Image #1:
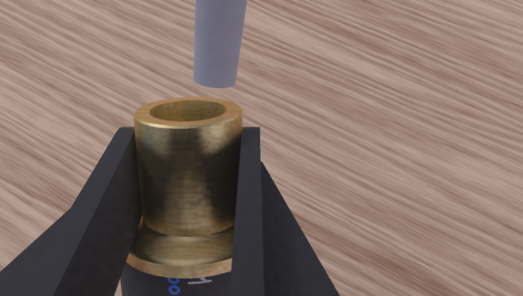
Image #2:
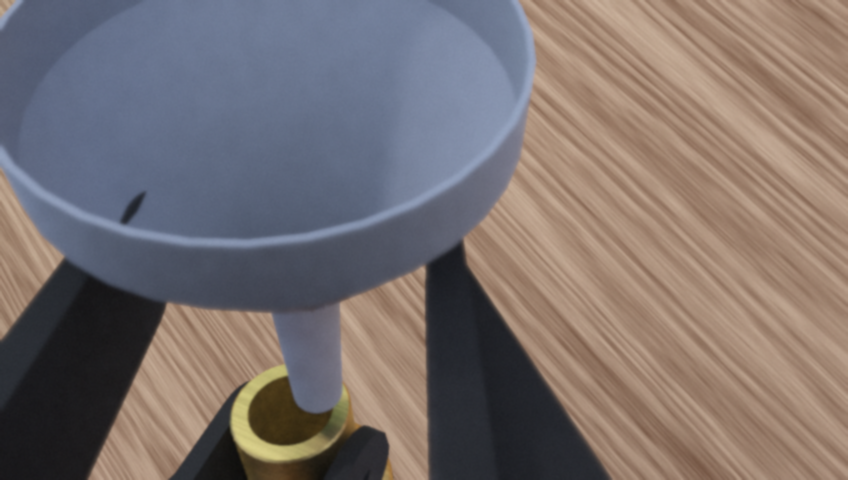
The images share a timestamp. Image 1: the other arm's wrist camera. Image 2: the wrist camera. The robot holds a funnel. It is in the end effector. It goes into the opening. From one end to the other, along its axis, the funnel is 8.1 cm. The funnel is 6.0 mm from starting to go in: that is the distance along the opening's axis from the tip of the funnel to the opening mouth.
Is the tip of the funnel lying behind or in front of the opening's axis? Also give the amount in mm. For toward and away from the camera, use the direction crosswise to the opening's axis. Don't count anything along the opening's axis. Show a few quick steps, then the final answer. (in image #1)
Image #1: leading end at (214, 80), opening at (188, 110)
Image #2: leading end at (318, 390), opening at (290, 408)
Let g be the gap along the axis, d the offset away from image #1's camera, and s the offset to the right in image #1
s ≈ 6.0 mm
In image #1 it looks 6.2 mm out along the axis: 0.96 g + 0.27 d - 0.01 s = 6.2
In image #2 it looks 5.8 mm across the axis (right is positive): 0.61 d + 0.79 s = 5.8
Solving: g = 6.0 mm, d = 1.7 mm
Answer: Behind, 1.7 mm
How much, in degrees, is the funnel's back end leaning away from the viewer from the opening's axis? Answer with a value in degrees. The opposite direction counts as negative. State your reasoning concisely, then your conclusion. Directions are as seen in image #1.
Leading end at (214, 80)
10 mm back along its center line: (218, 36)
If it were straight, that would be at (212, 35)
The difference has a component of 0.7 px toward the viewer
At about 0.65 px/mm, that's 0.7 / 0.65 = 1.1 mm
Its back end leans asin(1.1 / 10) = 6° that way, so its leading end points away from the viewer
Answer: -6
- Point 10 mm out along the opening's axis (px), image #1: (186, 65)
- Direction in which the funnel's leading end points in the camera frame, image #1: [-0.12, 0.90, 0.42]
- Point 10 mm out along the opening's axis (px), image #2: (282, 377)
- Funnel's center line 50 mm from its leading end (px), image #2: (292, 219)
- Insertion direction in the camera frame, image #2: [0.04, 0.74, 0.67]
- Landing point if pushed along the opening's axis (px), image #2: (322, 409)
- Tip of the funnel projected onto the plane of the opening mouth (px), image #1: (215, 106)
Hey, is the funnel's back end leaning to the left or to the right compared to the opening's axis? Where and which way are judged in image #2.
Right
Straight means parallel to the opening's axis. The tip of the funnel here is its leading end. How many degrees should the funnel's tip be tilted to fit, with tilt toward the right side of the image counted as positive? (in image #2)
2°
